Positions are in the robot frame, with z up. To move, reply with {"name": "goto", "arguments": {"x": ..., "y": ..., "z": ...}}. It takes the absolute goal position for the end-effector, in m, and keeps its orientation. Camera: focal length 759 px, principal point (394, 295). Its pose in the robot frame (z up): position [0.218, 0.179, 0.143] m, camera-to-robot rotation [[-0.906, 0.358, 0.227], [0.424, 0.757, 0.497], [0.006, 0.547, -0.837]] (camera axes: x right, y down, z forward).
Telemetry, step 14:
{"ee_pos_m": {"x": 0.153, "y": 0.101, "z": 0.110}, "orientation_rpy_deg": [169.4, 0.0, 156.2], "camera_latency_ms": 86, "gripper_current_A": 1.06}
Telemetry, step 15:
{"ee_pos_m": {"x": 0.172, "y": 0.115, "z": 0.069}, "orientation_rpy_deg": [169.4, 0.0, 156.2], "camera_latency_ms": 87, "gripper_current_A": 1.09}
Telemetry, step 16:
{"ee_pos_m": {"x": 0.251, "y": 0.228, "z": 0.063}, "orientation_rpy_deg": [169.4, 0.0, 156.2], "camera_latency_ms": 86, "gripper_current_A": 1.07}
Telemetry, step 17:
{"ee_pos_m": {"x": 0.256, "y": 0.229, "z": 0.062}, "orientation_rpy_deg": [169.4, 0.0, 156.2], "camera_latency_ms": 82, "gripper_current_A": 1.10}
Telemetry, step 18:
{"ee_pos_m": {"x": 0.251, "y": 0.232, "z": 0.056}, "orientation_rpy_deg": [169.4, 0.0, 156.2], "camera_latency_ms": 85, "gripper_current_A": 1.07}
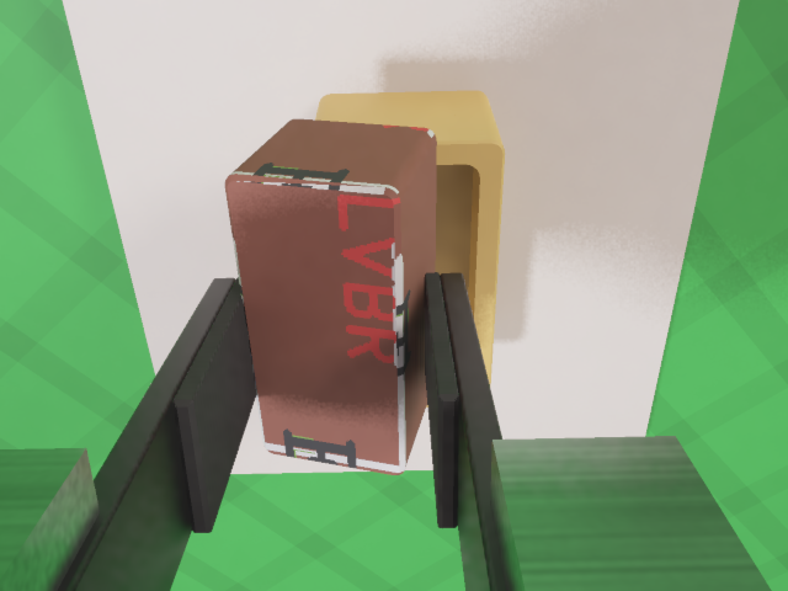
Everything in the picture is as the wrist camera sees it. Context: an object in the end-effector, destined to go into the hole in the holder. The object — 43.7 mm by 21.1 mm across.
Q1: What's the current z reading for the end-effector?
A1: 0.056
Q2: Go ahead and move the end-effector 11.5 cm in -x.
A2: {"name": "goto", "arguments": {"x": 0.136, "y": 0.232, "z": 0.056}}
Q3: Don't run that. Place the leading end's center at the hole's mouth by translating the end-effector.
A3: {"name": "goto", "arguments": {"x": 0.250, "y": 0.245, "z": 0.046}}
